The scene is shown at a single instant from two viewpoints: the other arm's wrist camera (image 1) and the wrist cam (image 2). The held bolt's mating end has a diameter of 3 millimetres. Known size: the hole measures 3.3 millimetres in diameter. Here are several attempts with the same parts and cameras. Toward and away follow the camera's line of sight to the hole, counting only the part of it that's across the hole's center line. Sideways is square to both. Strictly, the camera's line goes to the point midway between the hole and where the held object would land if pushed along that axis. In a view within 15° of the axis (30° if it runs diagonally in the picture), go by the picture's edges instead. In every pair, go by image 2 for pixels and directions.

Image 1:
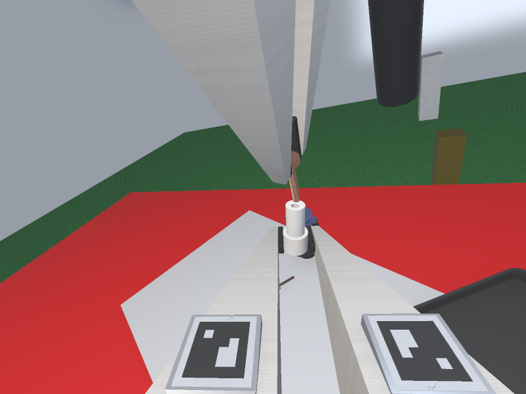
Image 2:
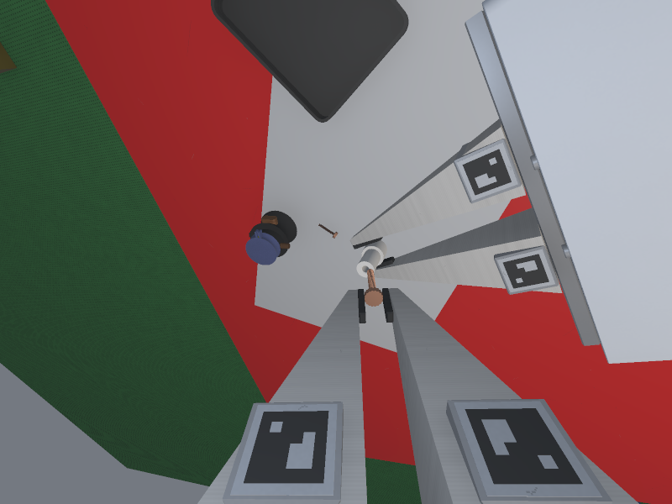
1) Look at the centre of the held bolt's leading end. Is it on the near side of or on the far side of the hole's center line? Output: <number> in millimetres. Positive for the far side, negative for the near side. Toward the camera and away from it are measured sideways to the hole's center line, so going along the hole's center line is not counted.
-3.2
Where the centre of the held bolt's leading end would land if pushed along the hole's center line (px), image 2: [372, 266]

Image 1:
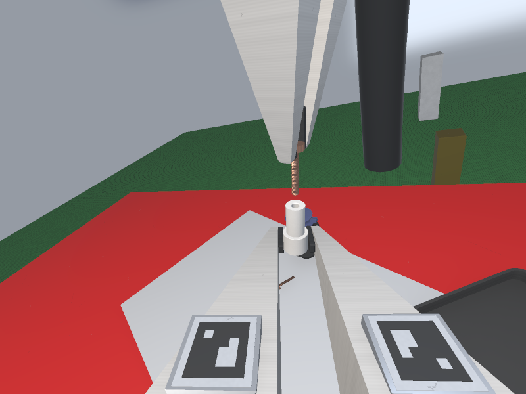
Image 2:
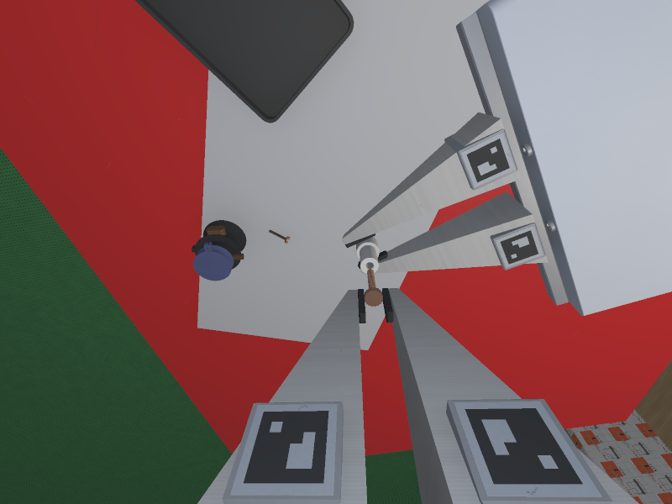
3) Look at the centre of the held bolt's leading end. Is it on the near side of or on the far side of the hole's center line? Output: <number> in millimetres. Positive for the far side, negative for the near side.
0.0
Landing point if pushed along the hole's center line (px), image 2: [369, 265]

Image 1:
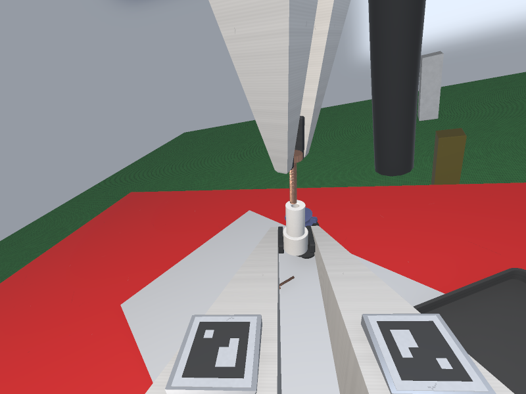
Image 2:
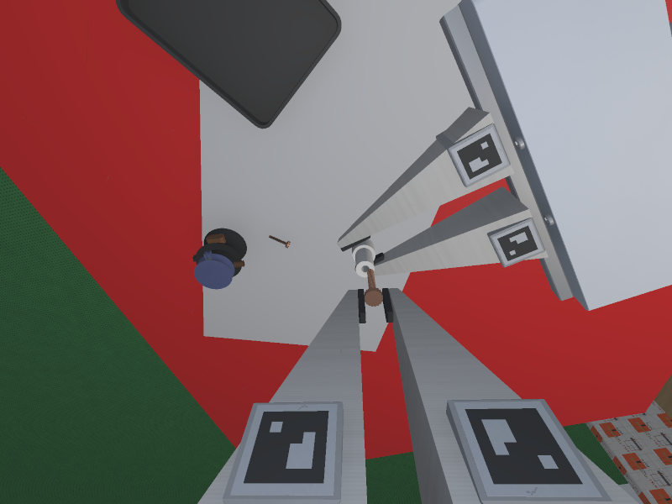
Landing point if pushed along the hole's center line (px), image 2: [369, 268]

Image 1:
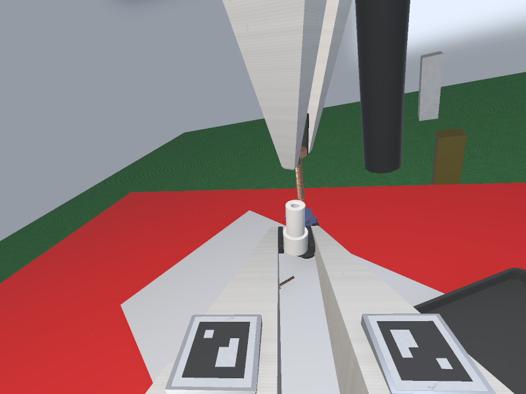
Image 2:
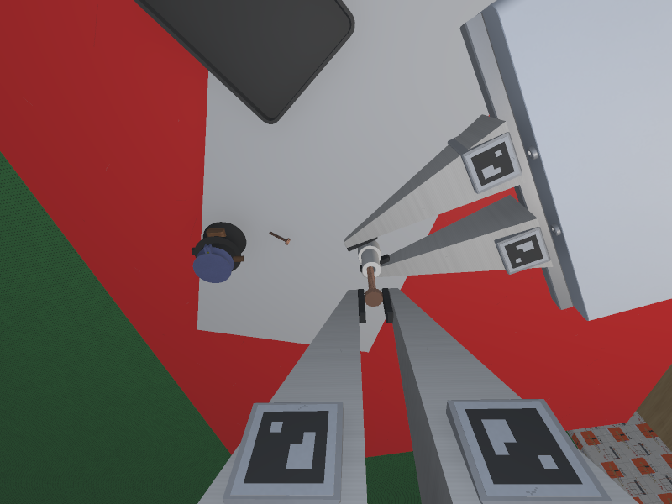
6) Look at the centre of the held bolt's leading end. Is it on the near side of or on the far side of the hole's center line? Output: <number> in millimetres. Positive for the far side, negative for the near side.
-2.3
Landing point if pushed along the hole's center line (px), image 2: [369, 265]

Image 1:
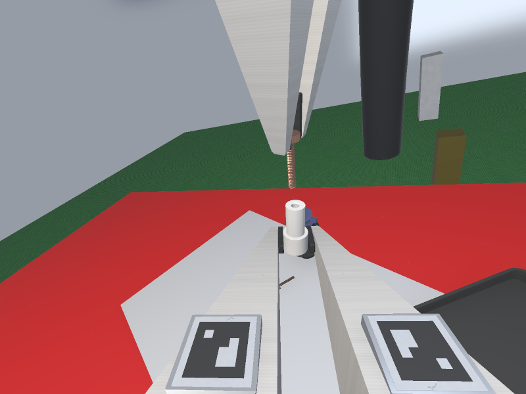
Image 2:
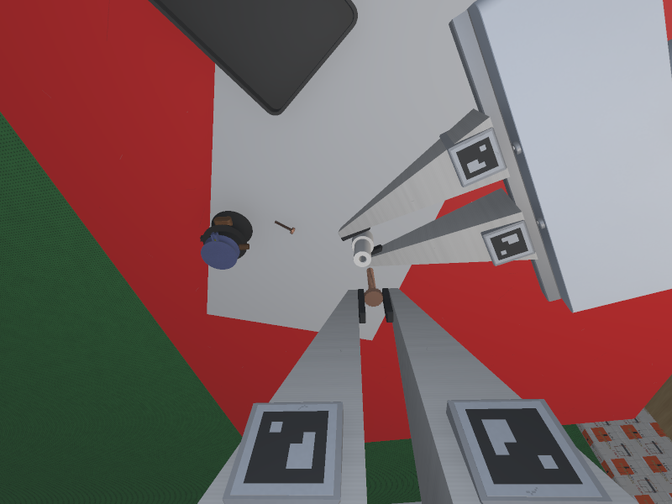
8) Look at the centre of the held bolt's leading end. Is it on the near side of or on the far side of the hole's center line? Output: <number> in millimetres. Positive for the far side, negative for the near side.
-0.2
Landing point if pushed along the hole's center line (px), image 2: [369, 259]
